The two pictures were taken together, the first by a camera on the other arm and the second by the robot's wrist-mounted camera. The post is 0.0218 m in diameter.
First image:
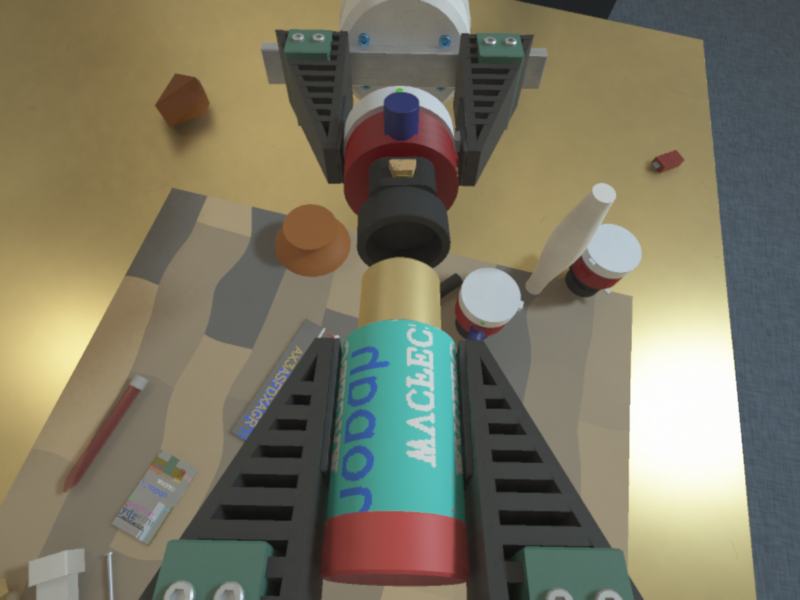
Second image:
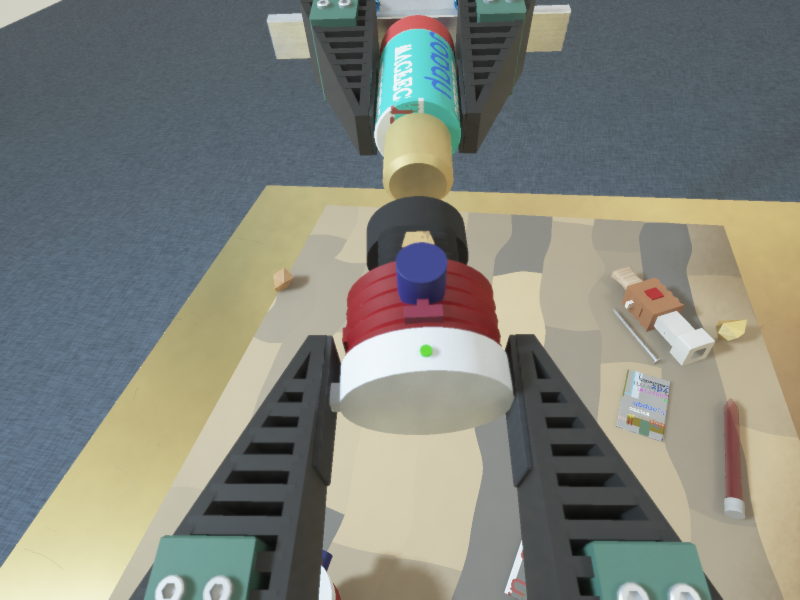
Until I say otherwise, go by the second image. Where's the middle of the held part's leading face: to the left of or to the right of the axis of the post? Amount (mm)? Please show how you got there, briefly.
Leading end at (415, 231), post at (417, 185)
Gap along the axis ≈ 14.7 mm
Pushed straight on, it lands at (415, 196)
Its miss has a component of 2.5 px to the left
Scale that way ≈ 3.22 px/mm
Offset = 2.5 / 3.22 = 0.8 mm
Answer: left, 0.8 mm
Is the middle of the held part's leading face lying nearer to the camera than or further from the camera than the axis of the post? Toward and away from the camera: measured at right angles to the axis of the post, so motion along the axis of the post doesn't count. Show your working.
The second image: leading end at (415, 231), post at (417, 185)
The first image: leading end at (403, 248), post at (400, 277)
Let g be the gap along the axis, d the offset away from the second image's camera, and s the offset to the right in the second image
s ≈ -0.8 mm
In the second image it looks 13.1 mm out along the axis: 0.68 g + 0.73 d = 13.1
In the first image it looks 9.1 mm out along the axis: 0.8 g - 0.61 d = 9.1
Solving: g = 14.7 mm, d = 4.3 mm
Answer: further
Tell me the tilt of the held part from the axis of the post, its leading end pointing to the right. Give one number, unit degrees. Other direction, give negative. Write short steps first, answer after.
Leading end at (415, 231)
50 mm back along its center line: (425, 388)
If it were straight, that would be at (415, 388)
The difference has a component of 9.6 px to the right
At about 4.18 px/mm, that's 9.6 / 4.18 = 2.3 mm
Its tail end leans asin(2.3 / 50) = 3° that way, so its leading end points to the left
Answer: -3
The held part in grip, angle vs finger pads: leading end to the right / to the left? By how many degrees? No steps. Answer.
left, 3 deg
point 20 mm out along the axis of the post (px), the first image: (401, 225)
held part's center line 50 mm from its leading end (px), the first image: (399, 144)
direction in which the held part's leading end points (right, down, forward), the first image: [0.03, 0.82, -0.57]
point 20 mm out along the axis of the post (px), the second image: (418, 235)
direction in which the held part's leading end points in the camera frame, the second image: [-0.03, -0.83, 0.55]
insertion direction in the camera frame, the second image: [0.02, -0.83, 0.55]
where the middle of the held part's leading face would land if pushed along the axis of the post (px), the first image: (403, 286)
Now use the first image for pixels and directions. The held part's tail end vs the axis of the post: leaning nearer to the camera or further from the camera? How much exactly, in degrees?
0 deg
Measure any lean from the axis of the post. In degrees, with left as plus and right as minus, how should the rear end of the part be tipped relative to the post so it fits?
-3°
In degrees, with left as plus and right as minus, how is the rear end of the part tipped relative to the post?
+3°
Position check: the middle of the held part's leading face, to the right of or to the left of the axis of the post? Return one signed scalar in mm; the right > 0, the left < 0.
0.8
